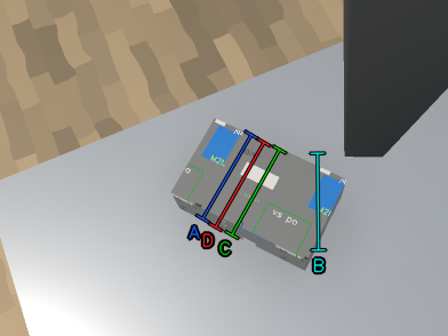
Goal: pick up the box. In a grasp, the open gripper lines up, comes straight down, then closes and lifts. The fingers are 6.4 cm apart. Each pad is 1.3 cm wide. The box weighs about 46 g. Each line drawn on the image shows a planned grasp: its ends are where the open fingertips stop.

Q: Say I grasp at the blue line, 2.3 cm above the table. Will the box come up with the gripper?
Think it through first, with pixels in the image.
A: Open fingertips: [202, 218] and [251, 134]
Way in: clear.
The fingers overlap it by 1.3 cm from their tips.
Width at the pads: 5.5 cm
Once gripped, the pads press on it head-on.
Weight: about 46 g
Center of mass: [260, 194], 2.4 cm horizontally from the middle of where it's gripped
The pads can hold that.
Answer: Yes.
